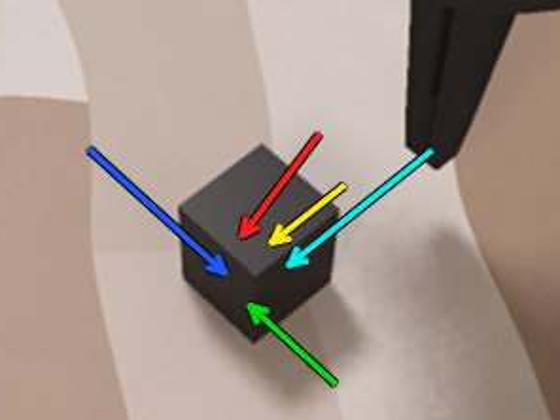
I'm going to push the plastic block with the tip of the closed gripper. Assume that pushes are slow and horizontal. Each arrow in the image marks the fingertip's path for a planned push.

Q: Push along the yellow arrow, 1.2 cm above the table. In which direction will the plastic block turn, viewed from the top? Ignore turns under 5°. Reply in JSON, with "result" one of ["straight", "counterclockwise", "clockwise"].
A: {"result": "straight"}
